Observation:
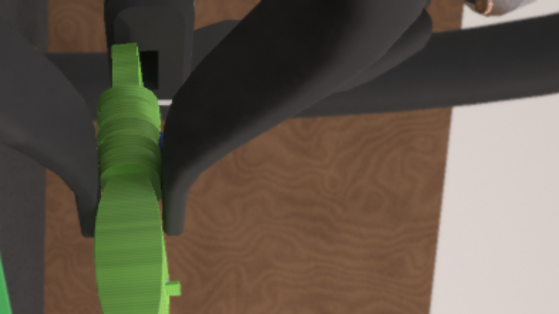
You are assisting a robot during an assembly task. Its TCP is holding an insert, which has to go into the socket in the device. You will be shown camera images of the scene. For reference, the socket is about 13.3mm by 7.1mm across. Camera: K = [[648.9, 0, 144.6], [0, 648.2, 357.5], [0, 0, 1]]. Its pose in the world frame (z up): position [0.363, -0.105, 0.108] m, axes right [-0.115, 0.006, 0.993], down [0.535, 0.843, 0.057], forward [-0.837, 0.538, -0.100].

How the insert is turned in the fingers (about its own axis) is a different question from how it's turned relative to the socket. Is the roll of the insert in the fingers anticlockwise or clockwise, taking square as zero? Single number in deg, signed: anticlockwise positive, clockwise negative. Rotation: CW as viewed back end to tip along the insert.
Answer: 6

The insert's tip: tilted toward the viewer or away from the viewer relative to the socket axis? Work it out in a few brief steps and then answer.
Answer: Tip at (127,63)
50 mm back along its center line: (133,263)
If it were straight, that would be at (129,273)
The difference has a component of 9.0 px toward the viewer
At about 1.97 px/mm, that's 9.0 / 1.97 = 4.6 mm
Its back end leans asin(4.6 / 50) = 5° that way, so its tip points away from the viewer
Final answer: away

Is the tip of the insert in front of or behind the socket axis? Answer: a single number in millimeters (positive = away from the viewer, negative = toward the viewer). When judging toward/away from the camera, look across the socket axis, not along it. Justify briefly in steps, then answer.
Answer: Tip at (127,63), socket at (143,71)
Gap along the axis ≈ 2.8 mm
Pushed straight in, it lands at (127,53)
Its miss has a component of 18.2 px toward the viewer
Scale that way ≈ 3.06 px/mm
Offset = 18.2 / 3.06 = 5.9 mm
Final answer: -5.9

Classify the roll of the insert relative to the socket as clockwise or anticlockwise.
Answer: anticlockwise

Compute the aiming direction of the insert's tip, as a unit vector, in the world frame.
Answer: [-0.79, -0.61, -0.12]

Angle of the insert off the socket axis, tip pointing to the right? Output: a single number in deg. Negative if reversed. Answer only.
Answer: -1

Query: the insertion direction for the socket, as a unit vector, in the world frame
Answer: [-0.73, -0.68, -0.09]

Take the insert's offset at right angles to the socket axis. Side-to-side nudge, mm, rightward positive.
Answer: 3.6 mm

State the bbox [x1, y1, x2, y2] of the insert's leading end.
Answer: [112, 42, 141, 83]

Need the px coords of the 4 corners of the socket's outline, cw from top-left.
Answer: (126,51), (158,50), (158,89), (129,90)

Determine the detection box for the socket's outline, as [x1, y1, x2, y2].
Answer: [126, 50, 158, 90]

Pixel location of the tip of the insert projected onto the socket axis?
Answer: (143,81)
